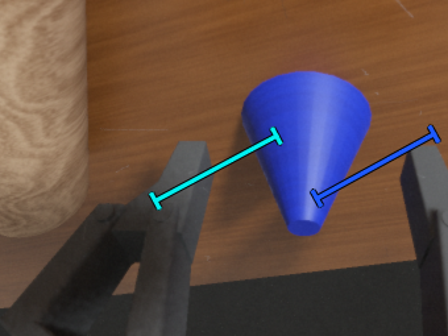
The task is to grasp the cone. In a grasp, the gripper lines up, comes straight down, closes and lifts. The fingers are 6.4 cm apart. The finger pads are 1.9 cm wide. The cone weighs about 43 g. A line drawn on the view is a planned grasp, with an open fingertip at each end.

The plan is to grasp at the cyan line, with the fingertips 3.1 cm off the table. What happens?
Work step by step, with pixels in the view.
Open fingertips: (155, 200) and (276, 135)
Way in: clear.
Between the pads: nothing. They close 0.5 cm to the side of it.
Answer: The fingers miss it, and close on air.
